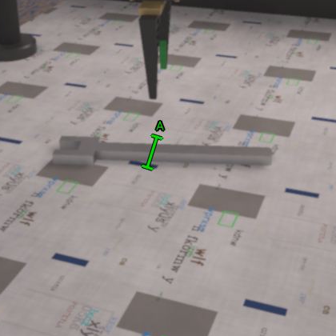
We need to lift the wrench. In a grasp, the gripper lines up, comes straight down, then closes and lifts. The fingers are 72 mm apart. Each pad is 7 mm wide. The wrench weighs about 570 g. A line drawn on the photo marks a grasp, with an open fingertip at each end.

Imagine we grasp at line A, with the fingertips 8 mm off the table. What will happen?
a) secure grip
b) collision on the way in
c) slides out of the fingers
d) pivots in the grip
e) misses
a
